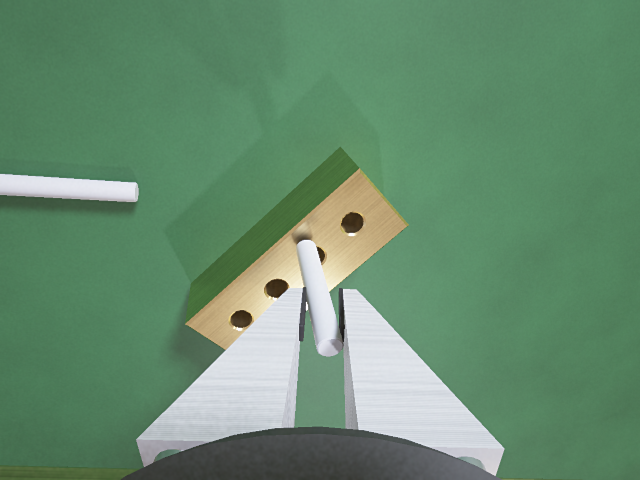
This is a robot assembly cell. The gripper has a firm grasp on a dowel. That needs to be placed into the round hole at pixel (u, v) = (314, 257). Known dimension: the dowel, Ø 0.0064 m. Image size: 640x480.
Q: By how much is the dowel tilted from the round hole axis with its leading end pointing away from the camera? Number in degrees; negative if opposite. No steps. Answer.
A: -5
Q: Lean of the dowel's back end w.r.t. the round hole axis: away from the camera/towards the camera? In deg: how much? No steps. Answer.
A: Away, 5°
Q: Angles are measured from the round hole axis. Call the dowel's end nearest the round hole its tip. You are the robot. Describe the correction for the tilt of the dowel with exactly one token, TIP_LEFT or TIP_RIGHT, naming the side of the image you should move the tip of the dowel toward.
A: TIP_LEFT
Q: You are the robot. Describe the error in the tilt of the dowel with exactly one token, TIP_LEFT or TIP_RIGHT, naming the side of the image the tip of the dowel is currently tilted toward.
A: TIP_RIGHT
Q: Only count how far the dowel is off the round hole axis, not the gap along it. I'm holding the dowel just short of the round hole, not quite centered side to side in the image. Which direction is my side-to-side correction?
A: Rightward.
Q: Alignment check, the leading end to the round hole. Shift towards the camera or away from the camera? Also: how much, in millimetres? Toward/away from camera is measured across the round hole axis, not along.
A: Away, 6.0 mm
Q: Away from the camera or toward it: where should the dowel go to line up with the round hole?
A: Away from it
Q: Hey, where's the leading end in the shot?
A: (305, 247)
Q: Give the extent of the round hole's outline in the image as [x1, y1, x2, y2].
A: [302, 247, 325, 267]
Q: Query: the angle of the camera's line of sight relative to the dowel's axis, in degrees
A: 35°
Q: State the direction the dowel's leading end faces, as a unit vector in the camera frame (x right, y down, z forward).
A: [-0.17, -0.55, 0.82]
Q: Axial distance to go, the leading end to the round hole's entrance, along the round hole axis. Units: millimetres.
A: 2.6 mm
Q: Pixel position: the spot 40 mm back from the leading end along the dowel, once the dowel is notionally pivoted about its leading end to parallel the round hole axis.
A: (333, 330)
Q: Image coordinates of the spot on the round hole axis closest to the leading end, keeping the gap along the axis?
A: (315, 261)
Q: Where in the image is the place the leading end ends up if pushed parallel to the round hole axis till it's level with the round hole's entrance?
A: (304, 244)
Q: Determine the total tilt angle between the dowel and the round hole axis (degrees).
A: 6°
